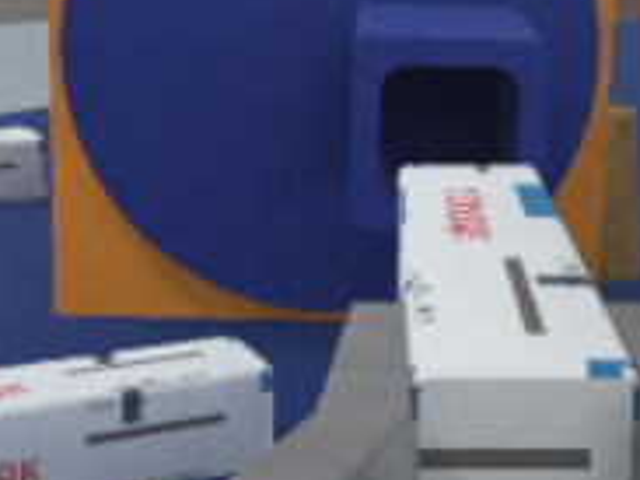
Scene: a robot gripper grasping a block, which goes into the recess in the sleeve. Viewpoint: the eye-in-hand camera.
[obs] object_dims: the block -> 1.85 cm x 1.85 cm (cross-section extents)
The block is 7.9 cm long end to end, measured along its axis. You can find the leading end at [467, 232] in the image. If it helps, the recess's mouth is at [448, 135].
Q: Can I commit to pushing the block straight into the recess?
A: Yes. It's lined up and straight, so slide it straight in.
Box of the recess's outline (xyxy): [376, 64, 522, 205]
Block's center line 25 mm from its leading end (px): [479, 285]
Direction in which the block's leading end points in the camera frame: [0.00, -0.19, 0.98]
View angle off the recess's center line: 12°
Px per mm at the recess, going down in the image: 5.5
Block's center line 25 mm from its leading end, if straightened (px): [480, 288]
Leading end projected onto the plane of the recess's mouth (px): [445, 139]
